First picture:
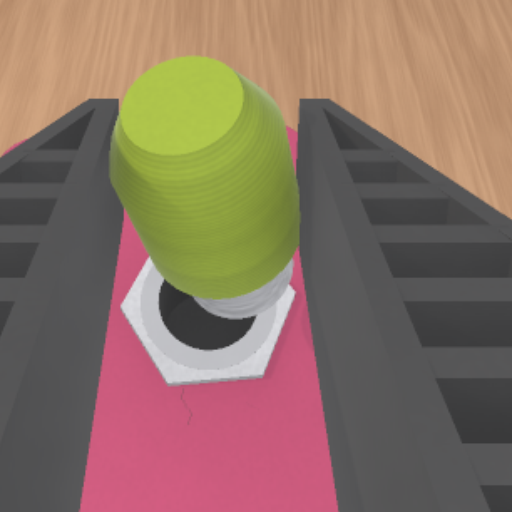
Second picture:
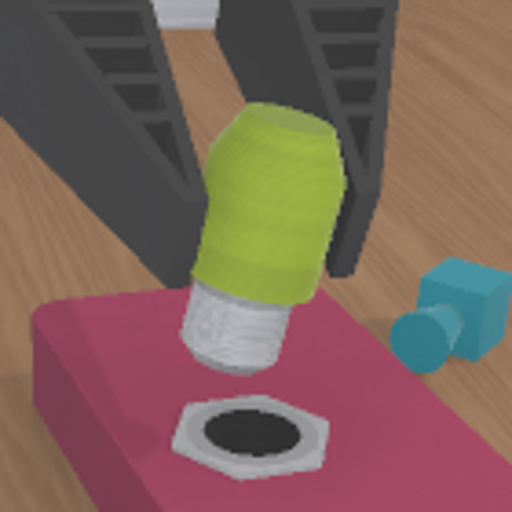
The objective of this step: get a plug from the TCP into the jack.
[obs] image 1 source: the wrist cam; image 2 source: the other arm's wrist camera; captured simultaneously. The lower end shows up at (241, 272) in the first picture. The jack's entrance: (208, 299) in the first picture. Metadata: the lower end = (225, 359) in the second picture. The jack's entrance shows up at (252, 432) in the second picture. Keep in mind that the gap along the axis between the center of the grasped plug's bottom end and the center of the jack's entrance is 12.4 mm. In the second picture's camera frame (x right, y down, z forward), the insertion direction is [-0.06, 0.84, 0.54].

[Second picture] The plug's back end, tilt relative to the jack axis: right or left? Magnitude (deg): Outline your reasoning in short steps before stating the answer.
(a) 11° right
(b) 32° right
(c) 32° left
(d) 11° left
Lower end at (225, 359)
30 mm back along its center line: (275, 175)
If it were straight, that would be at (237, 173)
The difference has a component of 37.5 px right
At about 6.8 px/mm, that's 37.5 / 6.8 = 5.5 mm
Its back end leans asin(5.5 / 30) = 11° that way, so its lower end points left
Answer: a

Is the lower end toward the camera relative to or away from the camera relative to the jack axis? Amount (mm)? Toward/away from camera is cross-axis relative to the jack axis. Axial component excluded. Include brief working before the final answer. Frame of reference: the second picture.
The second picture: lower end at (225, 359), jack at (252, 432)
The first picture: lower end at (241, 272), jack at (208, 299)
Let g be the gap along the axis, d the offset away from the second picture's camera, and s the offset to the right in the second picture
s ≈ -5.1 mm
In the second picture it looks 11.0 mm out along the axis: 0.88 g + 0.47 d + 0.01 s = 11.0
In the first picture it looks 3.6 mm out along the axis: 0.43 g - 0.85 d + 0.3 s = 3.6
Solving: g = 12.4 mm, d = 0.3 mm
Answer: away, 0.3 mm
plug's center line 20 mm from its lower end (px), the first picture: (214, 196)
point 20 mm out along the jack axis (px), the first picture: (208, 231)
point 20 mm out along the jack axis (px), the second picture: (261, 318)
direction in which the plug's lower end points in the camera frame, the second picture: [-0.25, 0.85, 0.47]
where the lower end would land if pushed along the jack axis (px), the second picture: (220, 429)
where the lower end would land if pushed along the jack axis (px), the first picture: (239, 311)

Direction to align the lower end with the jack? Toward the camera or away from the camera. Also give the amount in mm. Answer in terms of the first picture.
away, 1.7 mm

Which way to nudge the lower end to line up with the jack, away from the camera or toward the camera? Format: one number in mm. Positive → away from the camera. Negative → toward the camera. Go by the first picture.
1.7
